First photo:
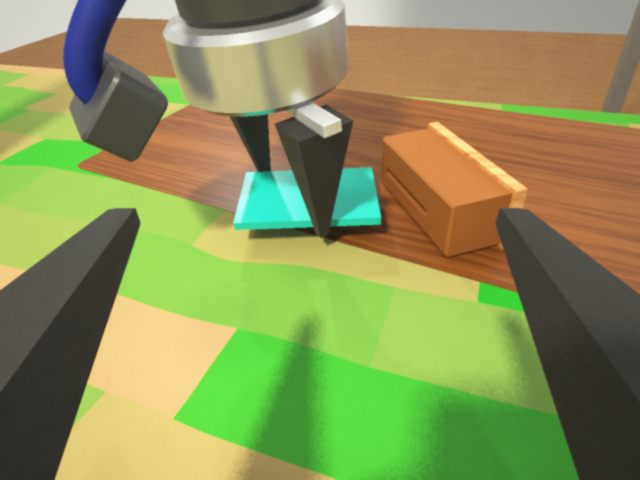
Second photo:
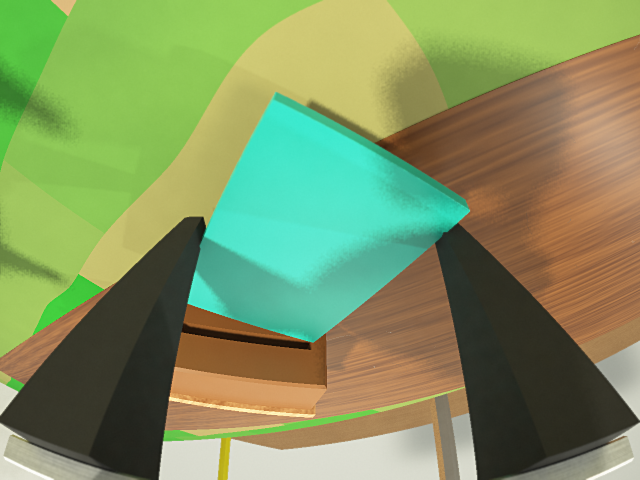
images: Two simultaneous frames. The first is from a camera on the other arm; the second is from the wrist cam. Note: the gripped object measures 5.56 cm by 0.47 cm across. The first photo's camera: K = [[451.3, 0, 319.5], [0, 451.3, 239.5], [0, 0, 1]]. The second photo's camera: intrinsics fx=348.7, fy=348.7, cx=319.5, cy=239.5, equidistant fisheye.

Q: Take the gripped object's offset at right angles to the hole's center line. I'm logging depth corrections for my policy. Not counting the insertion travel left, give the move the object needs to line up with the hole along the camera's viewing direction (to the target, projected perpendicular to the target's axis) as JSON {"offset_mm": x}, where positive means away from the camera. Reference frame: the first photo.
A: {"offset_mm": 1}
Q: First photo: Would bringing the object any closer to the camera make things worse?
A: Yes
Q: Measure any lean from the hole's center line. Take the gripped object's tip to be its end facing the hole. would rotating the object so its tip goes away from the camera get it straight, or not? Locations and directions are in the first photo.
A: yes
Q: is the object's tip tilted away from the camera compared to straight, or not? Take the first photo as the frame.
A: no
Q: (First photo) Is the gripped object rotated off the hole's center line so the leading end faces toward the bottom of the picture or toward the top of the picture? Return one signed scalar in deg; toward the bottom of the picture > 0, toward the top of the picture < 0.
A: +10
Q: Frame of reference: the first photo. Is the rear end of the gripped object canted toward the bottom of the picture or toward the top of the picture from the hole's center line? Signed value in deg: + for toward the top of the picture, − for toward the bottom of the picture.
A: +10
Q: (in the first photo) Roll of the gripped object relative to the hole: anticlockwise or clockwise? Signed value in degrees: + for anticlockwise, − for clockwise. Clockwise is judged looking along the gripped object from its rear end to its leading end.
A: -1
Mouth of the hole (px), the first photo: (404, 189)
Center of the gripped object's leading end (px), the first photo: (375, 193)
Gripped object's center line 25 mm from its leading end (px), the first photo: (334, 195)
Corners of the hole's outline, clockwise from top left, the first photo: (385, 165), (426, 210), (425, 217), (385, 172)
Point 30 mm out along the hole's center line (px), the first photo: (358, 199)
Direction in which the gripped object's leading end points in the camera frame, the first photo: [1.00, -0.04, -0.03]
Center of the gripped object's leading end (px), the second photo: (248, 318)
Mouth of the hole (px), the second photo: (246, 337)
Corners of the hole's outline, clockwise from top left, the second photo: (182, 321), (311, 339), (311, 350), (180, 332)
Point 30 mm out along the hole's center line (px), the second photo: (251, 299)
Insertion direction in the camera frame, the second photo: [-0.23, 0.67, 0.71]
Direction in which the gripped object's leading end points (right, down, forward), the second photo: [-0.51, 0.59, 0.62]
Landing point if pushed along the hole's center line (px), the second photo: (246, 340)
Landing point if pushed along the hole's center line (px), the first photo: (404, 187)
